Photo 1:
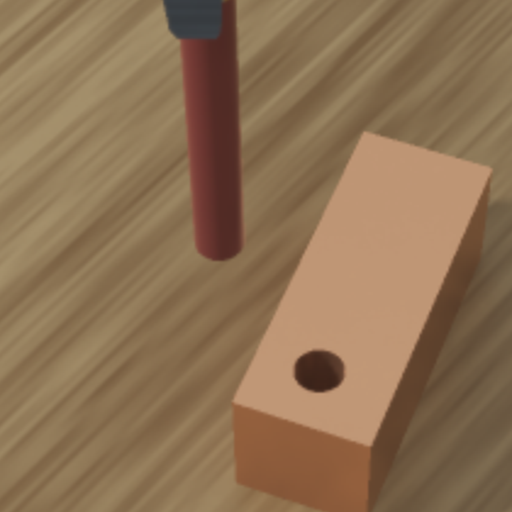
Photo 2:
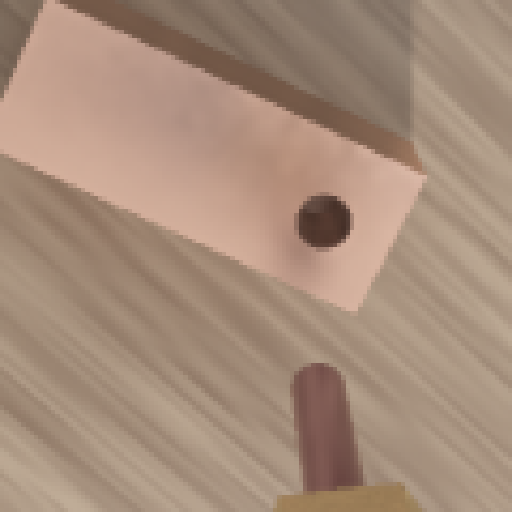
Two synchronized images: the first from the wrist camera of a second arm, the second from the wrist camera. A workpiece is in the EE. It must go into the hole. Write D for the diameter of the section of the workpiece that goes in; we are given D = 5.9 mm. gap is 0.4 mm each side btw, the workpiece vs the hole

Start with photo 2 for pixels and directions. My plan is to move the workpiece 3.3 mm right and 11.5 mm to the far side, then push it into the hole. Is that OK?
Not yet. That move goes the wrong way. Shift the workpiece 3.3 mm right and 11.5 mm to the near side. Then push it straight in.
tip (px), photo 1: (219, 240)
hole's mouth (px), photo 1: (319, 371)
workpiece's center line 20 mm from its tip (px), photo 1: (213, 125)
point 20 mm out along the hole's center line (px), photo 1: (321, 273)
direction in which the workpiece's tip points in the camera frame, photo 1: [0.02, 0.50, 0.86]
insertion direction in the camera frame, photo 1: [0.02, 0.52, 0.86]
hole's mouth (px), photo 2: (324, 222)
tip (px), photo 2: (318, 388)
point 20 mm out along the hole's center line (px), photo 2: (331, 268)
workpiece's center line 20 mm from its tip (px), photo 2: (329, 458)
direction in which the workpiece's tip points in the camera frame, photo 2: [-0.01, -0.35, 0.94]
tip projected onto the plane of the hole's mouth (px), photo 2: (309, 318)
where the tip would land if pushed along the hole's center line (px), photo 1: (226, 366)
